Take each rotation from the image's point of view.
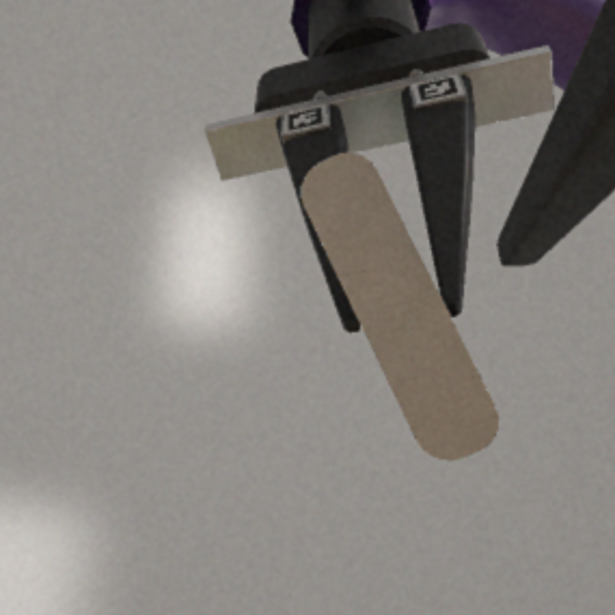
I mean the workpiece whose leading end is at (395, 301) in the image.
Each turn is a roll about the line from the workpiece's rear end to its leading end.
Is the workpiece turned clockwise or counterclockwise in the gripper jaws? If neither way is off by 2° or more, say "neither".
Counterclockwise
